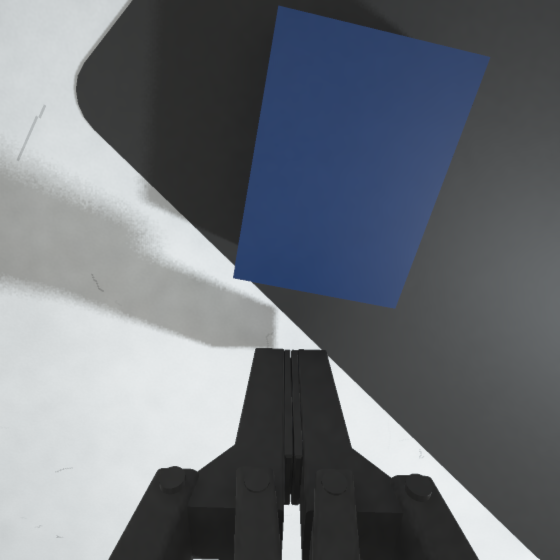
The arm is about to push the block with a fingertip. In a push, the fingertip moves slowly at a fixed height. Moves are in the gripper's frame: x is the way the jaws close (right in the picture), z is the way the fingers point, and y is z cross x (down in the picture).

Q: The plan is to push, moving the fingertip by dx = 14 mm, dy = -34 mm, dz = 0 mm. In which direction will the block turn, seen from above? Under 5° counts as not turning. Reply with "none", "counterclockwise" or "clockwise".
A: counterclockwise

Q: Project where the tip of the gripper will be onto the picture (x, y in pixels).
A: (348, 263)

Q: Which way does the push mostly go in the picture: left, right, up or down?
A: up

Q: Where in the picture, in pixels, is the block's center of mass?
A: (339, 172)

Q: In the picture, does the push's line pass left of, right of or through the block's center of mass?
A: Right of it

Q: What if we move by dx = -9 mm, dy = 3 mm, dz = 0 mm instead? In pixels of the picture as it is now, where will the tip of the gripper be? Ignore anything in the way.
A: (257, 376)
